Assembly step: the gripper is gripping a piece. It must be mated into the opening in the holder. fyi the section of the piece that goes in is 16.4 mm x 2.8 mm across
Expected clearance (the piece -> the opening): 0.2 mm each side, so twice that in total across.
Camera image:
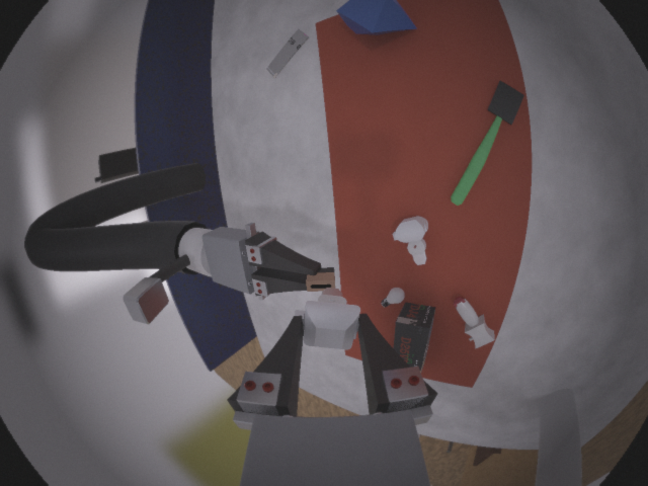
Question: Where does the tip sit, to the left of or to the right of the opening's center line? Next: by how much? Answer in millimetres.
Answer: right, 9 mm
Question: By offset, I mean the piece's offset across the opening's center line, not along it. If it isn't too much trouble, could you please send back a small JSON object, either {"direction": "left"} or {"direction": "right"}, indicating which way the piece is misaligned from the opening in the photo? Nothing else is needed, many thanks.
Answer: {"direction": "right"}
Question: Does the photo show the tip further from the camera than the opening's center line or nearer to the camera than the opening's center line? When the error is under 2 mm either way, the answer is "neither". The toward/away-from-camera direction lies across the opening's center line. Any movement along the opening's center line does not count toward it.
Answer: neither
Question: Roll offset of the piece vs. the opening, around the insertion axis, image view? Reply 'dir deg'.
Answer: cw 7.3
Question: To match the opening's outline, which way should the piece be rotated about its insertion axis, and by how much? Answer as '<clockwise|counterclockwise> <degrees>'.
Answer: counterclockwise 7.3
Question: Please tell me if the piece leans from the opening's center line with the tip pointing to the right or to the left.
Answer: right
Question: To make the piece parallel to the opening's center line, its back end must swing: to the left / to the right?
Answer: right
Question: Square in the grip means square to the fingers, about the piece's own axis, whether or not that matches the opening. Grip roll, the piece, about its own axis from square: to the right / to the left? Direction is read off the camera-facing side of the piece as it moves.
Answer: right
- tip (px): (332,288)
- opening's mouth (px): (320,286)
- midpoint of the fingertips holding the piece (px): (330,322)
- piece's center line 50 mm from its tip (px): (329,332)
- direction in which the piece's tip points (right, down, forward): [0.07, -0.37, 0.92]
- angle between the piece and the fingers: 3.6 degrees
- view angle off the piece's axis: 33.6 degrees
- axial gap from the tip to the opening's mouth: 5 mm
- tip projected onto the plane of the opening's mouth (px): (332,285)
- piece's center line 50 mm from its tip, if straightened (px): (334,332)
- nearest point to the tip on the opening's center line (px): (320,289)
